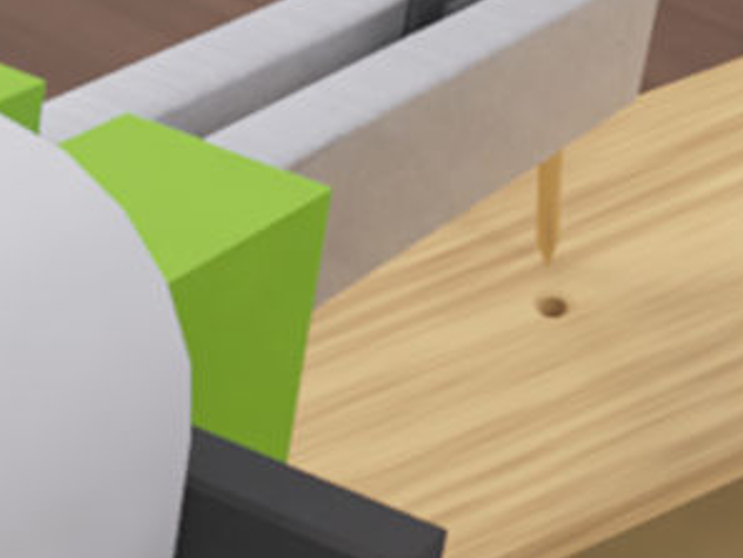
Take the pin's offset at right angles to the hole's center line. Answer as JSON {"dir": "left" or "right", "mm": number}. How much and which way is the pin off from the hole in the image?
{"dir": "left", "mm": 0.8}

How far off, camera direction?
6.2 mm too far from the camera.
